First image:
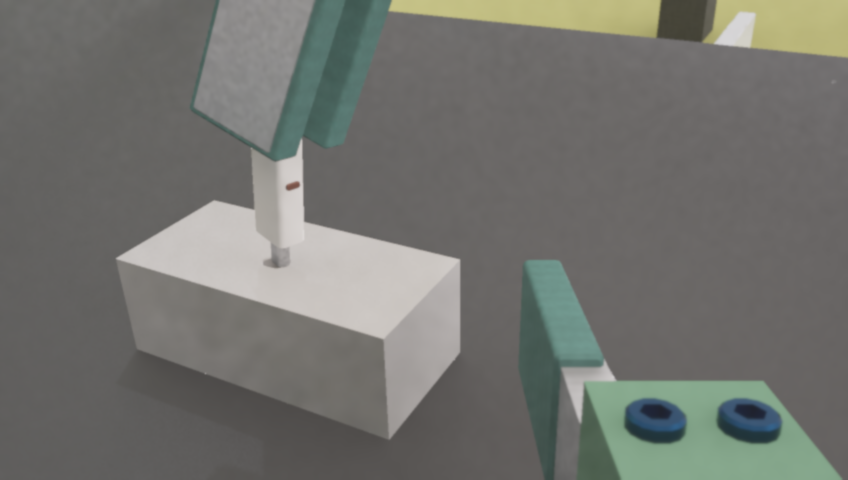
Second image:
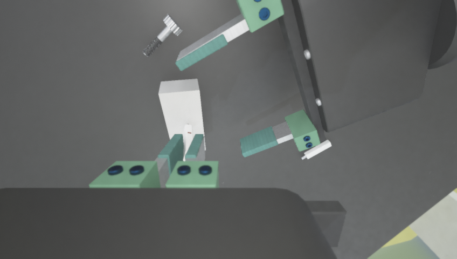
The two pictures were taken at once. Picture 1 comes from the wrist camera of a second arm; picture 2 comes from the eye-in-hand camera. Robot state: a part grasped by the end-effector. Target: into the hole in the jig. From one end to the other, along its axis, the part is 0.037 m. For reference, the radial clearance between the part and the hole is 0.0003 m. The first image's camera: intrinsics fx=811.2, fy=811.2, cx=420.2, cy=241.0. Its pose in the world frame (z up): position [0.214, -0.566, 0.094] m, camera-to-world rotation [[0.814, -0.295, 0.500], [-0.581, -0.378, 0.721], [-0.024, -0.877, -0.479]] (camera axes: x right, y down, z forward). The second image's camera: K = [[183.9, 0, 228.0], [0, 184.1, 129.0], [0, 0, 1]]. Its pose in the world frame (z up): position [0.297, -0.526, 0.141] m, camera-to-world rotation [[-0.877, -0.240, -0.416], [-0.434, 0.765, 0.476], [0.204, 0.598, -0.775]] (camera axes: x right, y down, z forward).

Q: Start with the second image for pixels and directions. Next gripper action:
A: Swing the part's tail end 5° away from the camera, pivoting on its leading end. Turn it 20° counterclockwise, as seen from its tail end. Shift the part 1.3 mm away from the camera. Then guide it straight in.
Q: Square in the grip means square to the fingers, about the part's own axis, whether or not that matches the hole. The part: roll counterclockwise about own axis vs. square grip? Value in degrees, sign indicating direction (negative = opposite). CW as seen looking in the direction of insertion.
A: -18
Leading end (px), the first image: (280, 262)
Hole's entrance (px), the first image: (274, 262)
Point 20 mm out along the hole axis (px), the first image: (261, 161)
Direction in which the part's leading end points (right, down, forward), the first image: [-0.06, 0.85, 0.52]
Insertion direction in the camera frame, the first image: [0.02, 0.88, 0.48]
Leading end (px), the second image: (187, 125)
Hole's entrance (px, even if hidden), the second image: (188, 126)
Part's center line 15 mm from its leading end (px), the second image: (188, 136)
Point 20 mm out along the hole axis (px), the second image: (188, 143)
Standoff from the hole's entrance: 0.3 mm
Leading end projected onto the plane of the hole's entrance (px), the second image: (187, 125)
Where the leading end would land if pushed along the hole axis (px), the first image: (281, 263)
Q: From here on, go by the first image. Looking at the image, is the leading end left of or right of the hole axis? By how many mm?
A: 1.1 mm right
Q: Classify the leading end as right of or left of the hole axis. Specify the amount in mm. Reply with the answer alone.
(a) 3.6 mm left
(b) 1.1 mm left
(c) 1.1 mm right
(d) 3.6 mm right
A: c
